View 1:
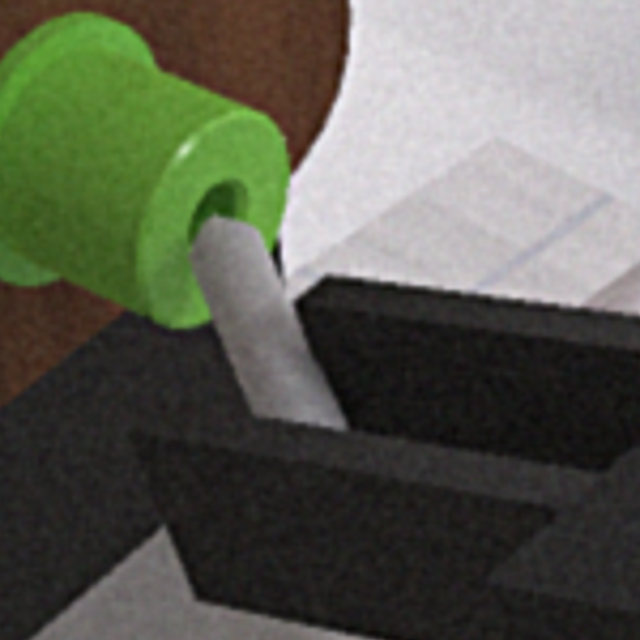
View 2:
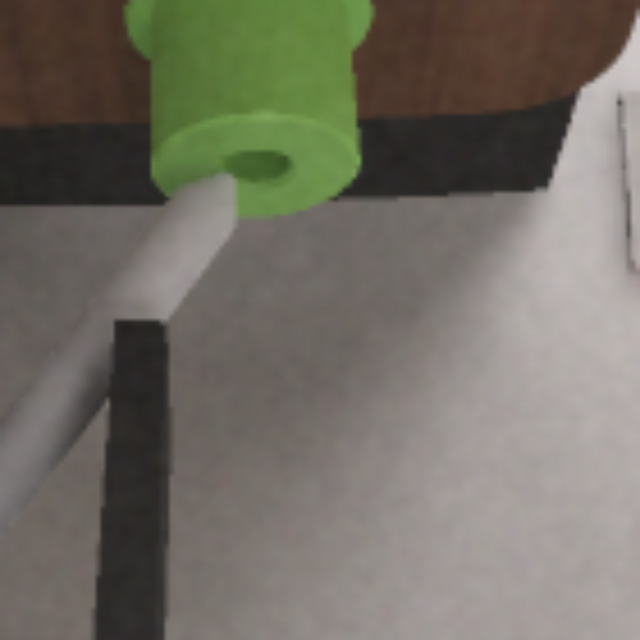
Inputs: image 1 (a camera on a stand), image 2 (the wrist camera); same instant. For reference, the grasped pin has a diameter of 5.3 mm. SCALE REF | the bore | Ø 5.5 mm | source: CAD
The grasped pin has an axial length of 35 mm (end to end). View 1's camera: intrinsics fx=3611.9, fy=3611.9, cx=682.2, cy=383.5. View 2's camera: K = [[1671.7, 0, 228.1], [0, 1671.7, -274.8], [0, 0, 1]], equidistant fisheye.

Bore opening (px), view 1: (218, 222)
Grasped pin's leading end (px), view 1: (213, 224)
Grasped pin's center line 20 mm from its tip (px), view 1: (293, 404)
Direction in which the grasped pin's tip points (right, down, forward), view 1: [-0.35, -0.63, 0.69]
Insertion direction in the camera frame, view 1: [-0.82, -0.36, 0.44]
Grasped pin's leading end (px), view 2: (228, 178)
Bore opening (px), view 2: (255, 171)
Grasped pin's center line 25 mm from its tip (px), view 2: (37, 431)
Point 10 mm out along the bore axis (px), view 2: (260, 284)
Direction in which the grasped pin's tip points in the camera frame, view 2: [0.55, -0.62, 0.56]
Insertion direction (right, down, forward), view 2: [-0.03, -0.71, 0.70]
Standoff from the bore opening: 2 mm
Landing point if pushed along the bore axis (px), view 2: (228, 160)
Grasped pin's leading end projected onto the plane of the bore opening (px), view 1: (196, 216)

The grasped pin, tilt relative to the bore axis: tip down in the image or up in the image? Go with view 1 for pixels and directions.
Up

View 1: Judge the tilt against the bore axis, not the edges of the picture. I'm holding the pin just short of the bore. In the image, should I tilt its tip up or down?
Down

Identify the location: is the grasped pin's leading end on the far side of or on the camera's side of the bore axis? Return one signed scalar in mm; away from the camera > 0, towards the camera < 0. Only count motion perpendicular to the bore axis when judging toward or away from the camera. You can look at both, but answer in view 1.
-3

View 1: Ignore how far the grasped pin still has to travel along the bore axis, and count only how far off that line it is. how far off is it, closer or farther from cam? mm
closer, 3 mm

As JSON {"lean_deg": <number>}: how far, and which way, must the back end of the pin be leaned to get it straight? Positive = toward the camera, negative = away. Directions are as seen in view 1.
{"lean_deg": -23.9}

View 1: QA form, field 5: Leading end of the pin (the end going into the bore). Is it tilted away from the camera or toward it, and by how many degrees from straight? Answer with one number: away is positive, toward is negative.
23.9°

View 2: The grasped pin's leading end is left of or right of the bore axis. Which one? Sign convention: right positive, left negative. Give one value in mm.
-2

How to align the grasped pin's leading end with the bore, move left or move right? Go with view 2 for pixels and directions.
Right
